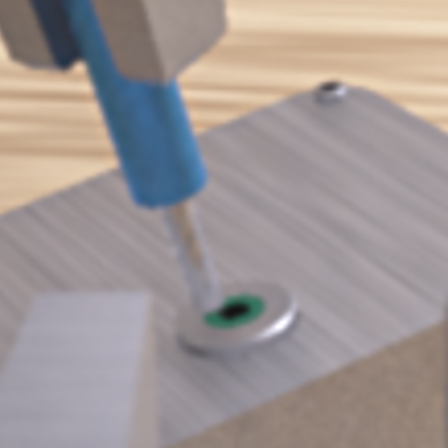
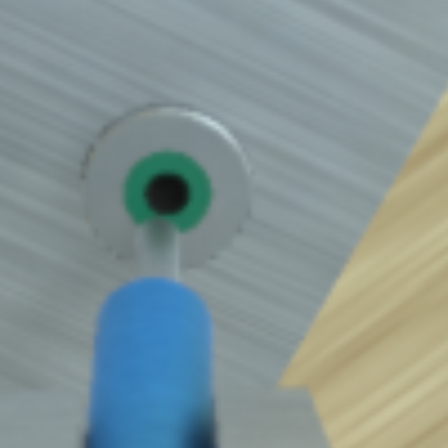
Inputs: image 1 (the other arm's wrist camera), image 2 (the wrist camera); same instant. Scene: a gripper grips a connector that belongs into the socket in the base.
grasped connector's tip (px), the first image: [210, 307]
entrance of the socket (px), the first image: [234, 311]
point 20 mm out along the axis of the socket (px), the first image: [201, 172]
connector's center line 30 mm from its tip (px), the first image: [140, 100]
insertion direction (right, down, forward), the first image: [0.18, 0.83, 0.53]
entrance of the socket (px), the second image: [167, 193]
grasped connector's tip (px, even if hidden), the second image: [157, 234]
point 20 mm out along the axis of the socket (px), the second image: [170, 278]
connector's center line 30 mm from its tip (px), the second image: [151, 403]
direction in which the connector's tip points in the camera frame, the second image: [0.01, -0.56, 0.83]
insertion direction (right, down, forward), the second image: [-0.02, -0.49, 0.87]
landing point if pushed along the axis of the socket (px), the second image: [157, 225]
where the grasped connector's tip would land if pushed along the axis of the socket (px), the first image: [214, 322]
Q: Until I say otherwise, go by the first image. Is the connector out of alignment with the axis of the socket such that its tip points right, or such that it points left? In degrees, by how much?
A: right, 4.2°
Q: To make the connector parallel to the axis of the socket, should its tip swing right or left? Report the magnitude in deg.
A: left, 4.2°
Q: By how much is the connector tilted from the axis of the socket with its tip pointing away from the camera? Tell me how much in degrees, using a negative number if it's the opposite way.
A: 2.2
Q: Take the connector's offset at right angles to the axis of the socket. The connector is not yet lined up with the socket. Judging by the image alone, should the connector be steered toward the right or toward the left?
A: Toward the right
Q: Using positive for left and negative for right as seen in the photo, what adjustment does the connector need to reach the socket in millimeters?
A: -2.8 mm
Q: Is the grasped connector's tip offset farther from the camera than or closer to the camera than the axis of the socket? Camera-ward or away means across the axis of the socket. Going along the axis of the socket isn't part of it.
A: closer
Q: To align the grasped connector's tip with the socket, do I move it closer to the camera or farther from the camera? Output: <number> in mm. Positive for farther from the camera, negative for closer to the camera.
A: 1.6
